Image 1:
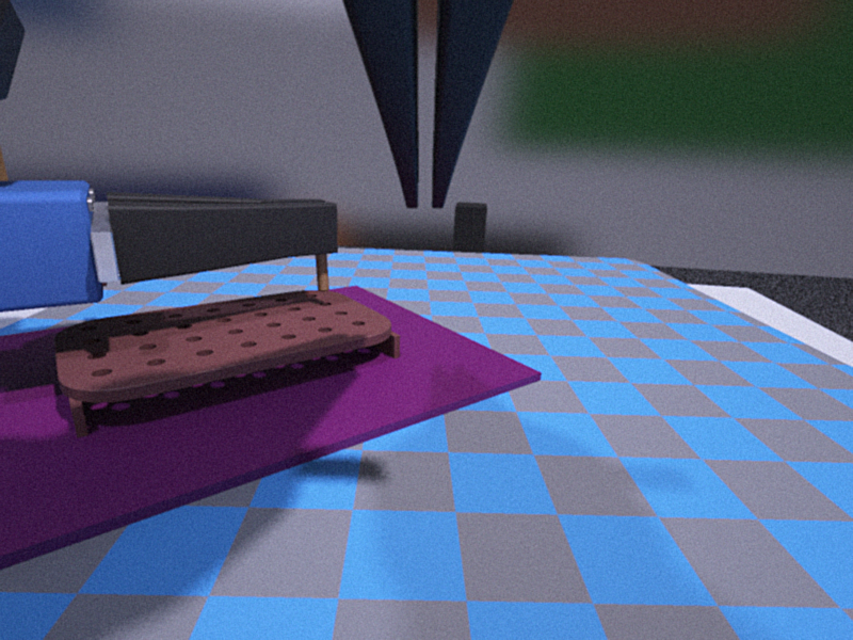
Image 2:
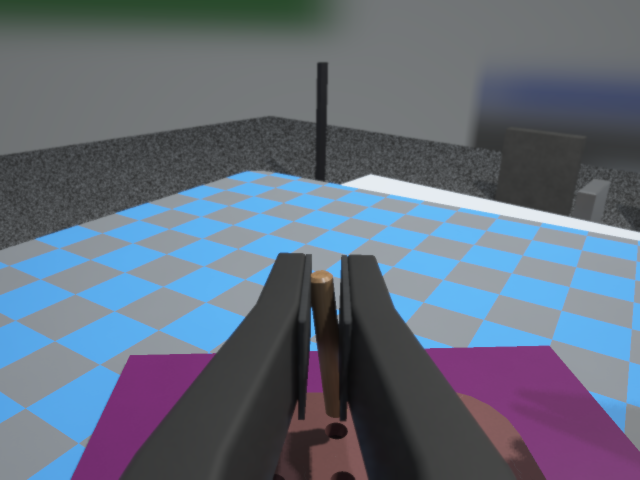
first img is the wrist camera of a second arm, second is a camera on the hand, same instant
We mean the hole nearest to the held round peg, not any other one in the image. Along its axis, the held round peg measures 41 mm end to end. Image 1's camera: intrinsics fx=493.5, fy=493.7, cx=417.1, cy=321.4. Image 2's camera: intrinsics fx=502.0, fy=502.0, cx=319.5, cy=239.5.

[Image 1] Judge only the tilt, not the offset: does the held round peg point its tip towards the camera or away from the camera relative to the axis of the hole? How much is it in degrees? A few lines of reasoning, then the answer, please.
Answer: If it were straight, the held round peg would be seen about 74° from end-on
It's seen about 81° from end-on
Its upper end leans 81 - 74 = 7° away from the camera, so its tip points towards the camera
=> Towards, 7°
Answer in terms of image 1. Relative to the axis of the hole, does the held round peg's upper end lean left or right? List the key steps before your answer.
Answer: Tip at (323,290)
10 mm back along its center line: (322,271)
If it were straight, that would be at (323,271)
The difference has a component of 0.9 px left
At about 2.03 px/mm, that's 0.9 / 2.03 = 0.4 mm
Its upper end leans asin(0.4 / 10) = 2° that way, so its tip points right
=> Left
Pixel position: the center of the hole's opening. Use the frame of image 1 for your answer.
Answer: (325,304)
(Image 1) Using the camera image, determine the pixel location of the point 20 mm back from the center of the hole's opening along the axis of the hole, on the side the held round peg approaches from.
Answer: (324,265)
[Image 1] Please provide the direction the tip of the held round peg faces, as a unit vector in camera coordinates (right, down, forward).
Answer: [0.03, 0.97, 0.23]
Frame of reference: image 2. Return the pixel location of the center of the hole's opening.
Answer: (336,430)
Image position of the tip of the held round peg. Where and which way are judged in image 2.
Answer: (336,412)
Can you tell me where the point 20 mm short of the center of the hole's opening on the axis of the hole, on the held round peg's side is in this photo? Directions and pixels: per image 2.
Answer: (338,370)
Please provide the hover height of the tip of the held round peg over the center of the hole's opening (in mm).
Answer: 7.1 mm
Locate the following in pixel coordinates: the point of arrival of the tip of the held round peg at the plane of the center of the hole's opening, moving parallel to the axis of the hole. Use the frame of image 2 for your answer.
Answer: (335,433)
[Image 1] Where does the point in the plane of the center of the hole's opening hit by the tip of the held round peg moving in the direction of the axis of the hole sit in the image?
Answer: (323,304)
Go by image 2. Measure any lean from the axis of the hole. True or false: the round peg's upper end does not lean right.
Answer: true
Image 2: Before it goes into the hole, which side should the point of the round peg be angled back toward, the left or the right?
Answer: It should be angled back toward the left.
